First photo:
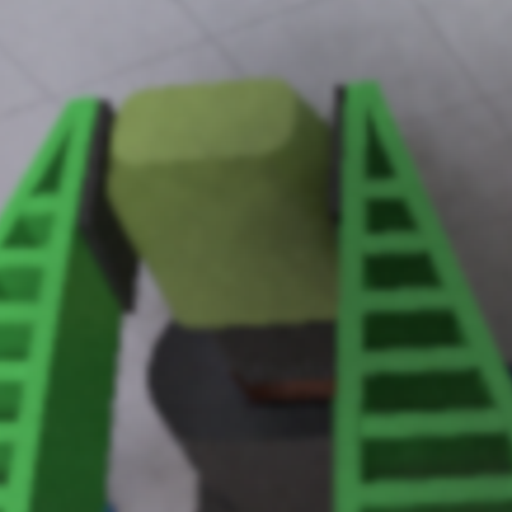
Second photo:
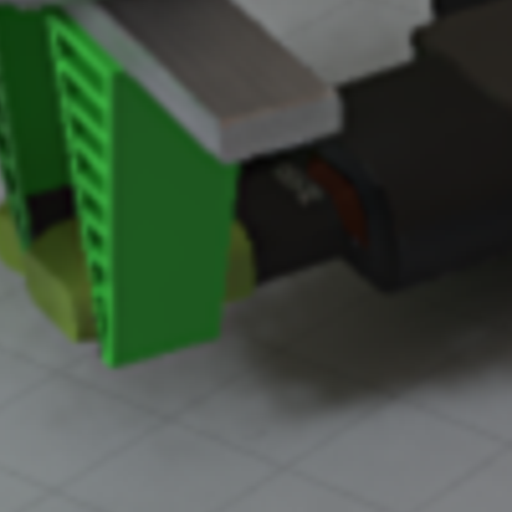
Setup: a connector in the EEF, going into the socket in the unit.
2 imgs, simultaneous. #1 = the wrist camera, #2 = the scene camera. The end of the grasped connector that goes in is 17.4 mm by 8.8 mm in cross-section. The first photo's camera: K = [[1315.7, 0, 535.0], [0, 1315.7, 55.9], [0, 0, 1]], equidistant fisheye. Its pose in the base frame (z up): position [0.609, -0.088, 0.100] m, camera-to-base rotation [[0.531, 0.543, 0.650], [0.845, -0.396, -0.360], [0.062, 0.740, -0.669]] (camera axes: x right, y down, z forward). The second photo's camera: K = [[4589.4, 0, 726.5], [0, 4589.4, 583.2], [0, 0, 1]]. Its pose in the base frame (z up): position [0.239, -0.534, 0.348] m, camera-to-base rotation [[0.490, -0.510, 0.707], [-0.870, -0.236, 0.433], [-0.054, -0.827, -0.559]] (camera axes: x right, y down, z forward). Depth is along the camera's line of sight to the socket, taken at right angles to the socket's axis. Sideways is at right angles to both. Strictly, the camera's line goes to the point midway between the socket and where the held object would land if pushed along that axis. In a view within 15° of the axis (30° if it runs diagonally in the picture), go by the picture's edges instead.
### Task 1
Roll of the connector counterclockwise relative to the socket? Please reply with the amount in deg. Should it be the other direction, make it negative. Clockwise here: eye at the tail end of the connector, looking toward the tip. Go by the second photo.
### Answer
0
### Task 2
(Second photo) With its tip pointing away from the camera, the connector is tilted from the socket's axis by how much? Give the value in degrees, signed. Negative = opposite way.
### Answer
0
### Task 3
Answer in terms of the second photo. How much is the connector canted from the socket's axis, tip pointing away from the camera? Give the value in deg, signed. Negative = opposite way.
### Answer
0
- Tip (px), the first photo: [297, 349]
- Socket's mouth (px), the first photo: [303, 364]
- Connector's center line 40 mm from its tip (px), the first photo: [210, 138]
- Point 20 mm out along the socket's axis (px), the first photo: [265, 274]
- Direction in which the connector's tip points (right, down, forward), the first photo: [0.06, 0.67, 0.74]
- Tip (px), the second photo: [316, 205]
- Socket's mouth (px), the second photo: [336, 197]
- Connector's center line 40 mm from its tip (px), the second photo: [67, 289]
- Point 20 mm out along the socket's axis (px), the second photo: [214, 238]
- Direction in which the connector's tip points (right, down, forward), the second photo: [0.85, -0.33, 0.41]
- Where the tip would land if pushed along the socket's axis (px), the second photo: [336, 198]
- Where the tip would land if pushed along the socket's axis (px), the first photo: [303, 363]
